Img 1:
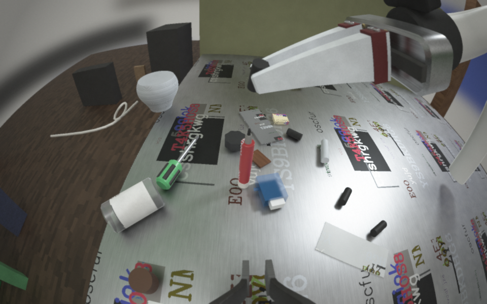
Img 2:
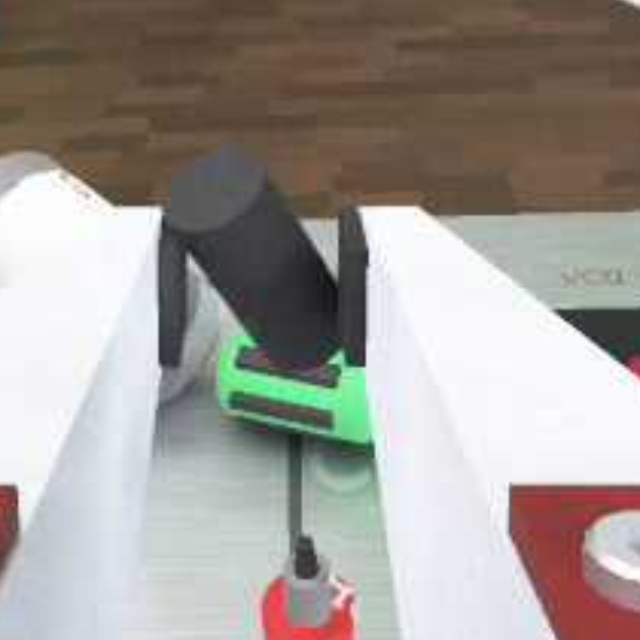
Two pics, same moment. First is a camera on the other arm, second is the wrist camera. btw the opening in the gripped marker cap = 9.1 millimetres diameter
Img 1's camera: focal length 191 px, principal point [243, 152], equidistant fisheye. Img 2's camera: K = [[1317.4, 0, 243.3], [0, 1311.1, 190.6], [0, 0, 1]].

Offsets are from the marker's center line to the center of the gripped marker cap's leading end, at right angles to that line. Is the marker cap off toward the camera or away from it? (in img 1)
away

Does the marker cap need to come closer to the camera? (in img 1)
Yes.

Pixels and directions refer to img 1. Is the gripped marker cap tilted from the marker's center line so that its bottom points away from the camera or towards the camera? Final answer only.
Away

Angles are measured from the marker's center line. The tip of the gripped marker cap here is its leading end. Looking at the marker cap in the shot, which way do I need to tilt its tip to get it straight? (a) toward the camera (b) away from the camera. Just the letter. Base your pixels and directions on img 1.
a

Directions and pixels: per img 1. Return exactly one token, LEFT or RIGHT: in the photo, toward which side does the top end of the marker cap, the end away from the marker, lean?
RIGHT
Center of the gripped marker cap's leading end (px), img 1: [253, 87]
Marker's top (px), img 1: [249, 129]
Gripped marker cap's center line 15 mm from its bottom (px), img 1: [257, 75]
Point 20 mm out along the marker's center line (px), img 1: [251, 112]
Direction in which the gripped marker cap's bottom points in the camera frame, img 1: [-0.14, 0.41, 0.90]
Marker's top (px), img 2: [305, 542]
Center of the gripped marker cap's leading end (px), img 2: [307, 330]
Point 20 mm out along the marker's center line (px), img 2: [301, 458]
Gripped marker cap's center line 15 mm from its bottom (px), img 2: [259, 258]
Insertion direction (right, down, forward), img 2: [0.06, 0.76, 0.65]
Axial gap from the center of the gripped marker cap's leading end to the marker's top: 46.2 mm
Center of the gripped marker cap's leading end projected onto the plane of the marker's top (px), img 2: [315, 543]
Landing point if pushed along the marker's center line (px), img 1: [249, 128]

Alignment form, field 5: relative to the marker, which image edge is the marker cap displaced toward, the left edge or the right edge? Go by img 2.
Right edge

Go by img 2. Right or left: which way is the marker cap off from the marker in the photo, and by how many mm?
Right, 1.6 mm
